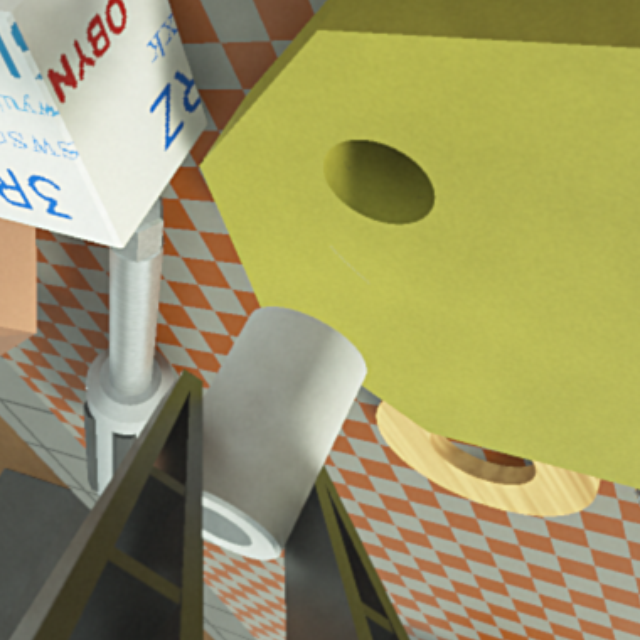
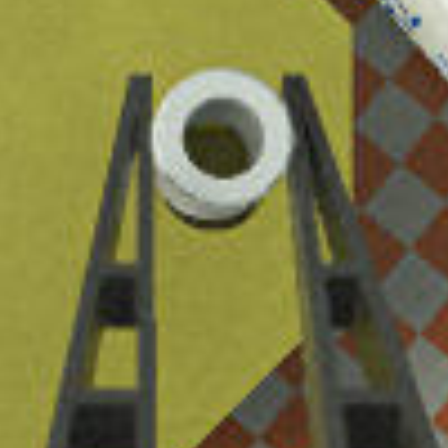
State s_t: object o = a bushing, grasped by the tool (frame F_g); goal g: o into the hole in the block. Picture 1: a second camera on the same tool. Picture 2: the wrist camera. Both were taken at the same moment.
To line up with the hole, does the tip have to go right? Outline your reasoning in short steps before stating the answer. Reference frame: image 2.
Tip at [211, 157], hole at [213, 174]
Gap along the axis ≈ 24.3 mm
Pushed straight in, it lands at [202, 170]
Its miss has a component of 11.1 px left
Scale that way ≈ 7.63 px/mm
Offset = 11.1 / 7.63 = 1.5 mm
Answer: Yes

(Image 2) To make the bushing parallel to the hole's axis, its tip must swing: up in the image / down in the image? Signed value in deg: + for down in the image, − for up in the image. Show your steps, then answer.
Tip at [211, 157]
20 mm back along its center line: [222, 139]
If it were straight, that would be at [221, 144]
The difference has a component of 5.4 px up in the image
At about 9.68 px/mm, that's 5.4 / 9.68 = 0.6 mm
Its back end leans asin(0.6 / 20) = 2° that way, so its tip points down in the image
Answer: -2

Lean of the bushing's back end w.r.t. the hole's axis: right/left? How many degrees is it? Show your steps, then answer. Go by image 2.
Tip at [211, 157]
20 mm back along its center line: [222, 139]
If it were straight, that would be at [221, 144]
The difference has a component of 1.2 px right
At about 9.69 px/mm, that's 1.2 / 9.69 = 0.1 mm
Its back end leans asin(0.1 / 20) = 0° that way
Answer: 0°

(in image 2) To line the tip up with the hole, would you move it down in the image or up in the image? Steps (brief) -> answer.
Tip at [211, 157], hole at [213, 174]
Gap along the axis ≈ 24.3 mm
Pushed straight in, it lands at [202, 170]
Its miss has a component of 4.7 px up in the image
Scale that way ≈ 7.64 px/mm
Offset = 4.7 / 7.64 = 0.6 mm
Answer: Down
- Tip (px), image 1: [306, 347]
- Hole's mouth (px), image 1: [377, 183]
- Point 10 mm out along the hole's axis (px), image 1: [347, 242]
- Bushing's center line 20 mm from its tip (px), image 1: [222, 506]
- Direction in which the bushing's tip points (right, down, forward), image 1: [0.44, -0.74, 0.51]
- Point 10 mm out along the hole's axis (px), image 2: [217, 170]
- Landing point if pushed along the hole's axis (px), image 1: [384, 192]

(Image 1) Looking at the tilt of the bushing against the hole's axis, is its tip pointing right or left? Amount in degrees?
Right, 1°
